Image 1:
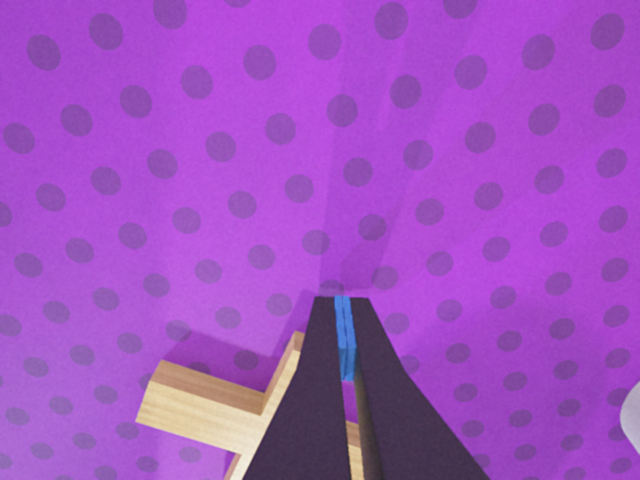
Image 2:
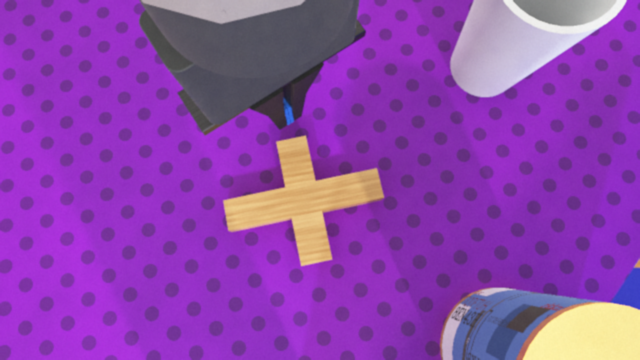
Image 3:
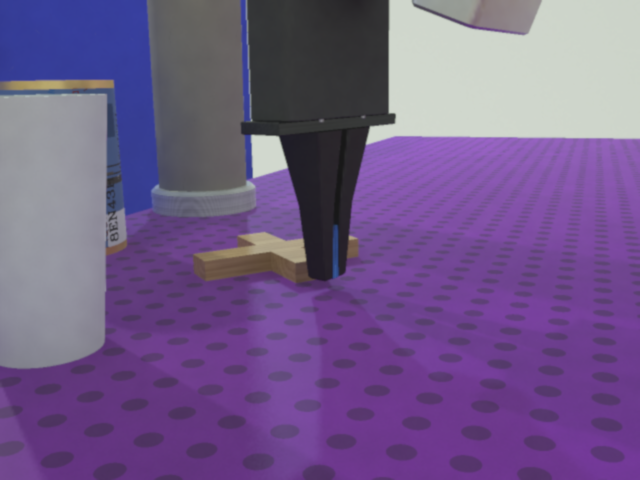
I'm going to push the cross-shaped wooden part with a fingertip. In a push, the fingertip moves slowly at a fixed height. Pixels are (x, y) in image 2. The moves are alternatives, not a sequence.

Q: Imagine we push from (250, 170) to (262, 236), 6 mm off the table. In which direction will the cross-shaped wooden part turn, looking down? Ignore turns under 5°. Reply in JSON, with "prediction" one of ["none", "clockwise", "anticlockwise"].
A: {"prediction": "anticlockwise"}

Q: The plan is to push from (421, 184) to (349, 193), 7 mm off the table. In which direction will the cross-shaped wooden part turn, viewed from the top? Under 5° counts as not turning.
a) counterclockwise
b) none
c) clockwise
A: b

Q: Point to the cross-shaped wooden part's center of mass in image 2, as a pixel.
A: (303, 200)

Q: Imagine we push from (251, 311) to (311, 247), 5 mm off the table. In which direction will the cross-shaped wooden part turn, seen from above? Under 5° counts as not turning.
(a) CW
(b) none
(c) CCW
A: c

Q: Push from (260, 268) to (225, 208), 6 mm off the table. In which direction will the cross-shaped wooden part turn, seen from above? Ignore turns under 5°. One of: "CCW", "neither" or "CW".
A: CW

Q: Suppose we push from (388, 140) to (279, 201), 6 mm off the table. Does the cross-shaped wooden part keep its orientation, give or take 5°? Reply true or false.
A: false
